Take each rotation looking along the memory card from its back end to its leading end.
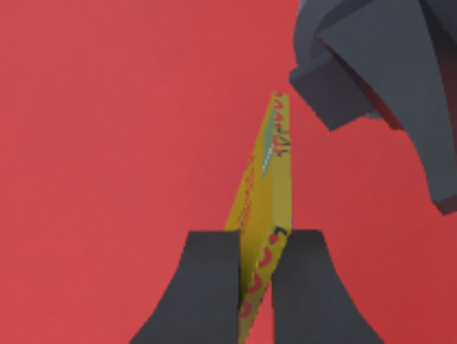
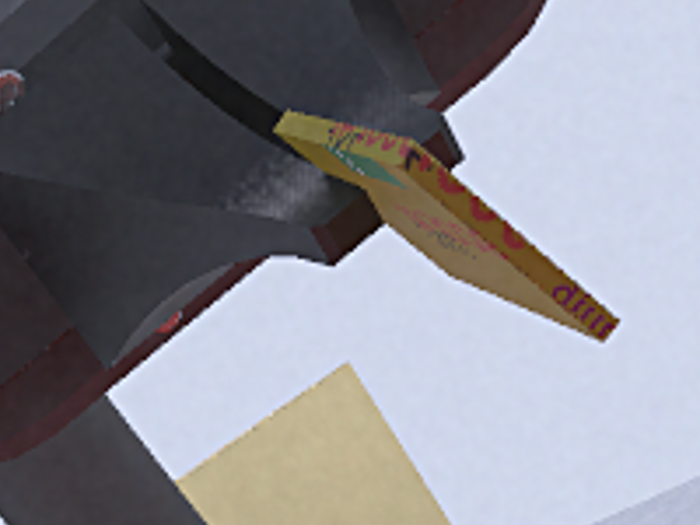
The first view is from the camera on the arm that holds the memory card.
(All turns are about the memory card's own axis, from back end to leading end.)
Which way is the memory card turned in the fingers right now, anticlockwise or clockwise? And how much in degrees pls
Clockwise, 18 degrees
